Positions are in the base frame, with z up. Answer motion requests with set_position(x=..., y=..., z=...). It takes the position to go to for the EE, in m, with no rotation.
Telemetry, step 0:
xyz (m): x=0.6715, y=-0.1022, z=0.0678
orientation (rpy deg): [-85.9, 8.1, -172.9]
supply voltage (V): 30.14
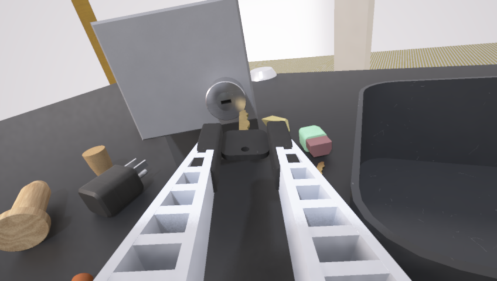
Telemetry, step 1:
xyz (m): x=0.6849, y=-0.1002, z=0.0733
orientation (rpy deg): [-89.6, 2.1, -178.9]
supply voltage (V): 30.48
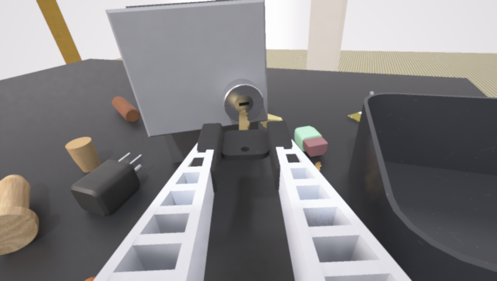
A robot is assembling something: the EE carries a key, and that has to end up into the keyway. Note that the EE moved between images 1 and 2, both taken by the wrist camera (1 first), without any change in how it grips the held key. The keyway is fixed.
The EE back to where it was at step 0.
set_position(x=0.6715, y=-0.1022, z=0.0678)
